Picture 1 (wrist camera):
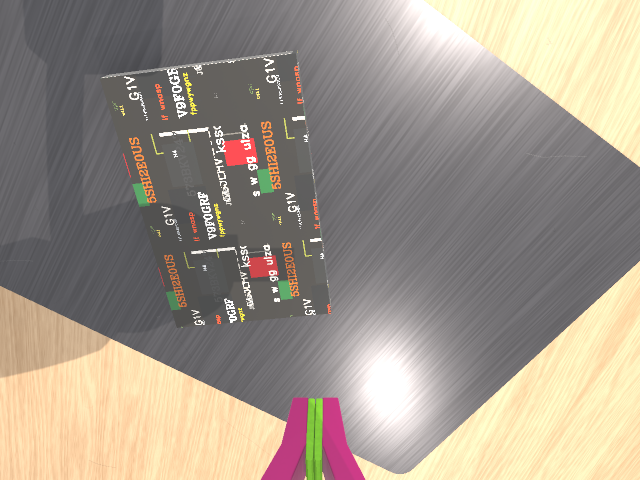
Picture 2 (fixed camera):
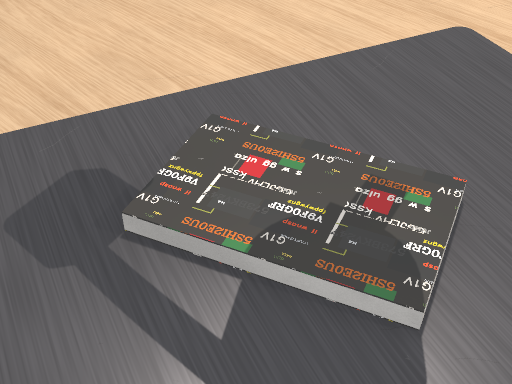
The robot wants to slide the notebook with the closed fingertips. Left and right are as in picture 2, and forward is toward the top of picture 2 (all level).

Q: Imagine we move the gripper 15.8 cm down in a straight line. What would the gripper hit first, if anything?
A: The notebook
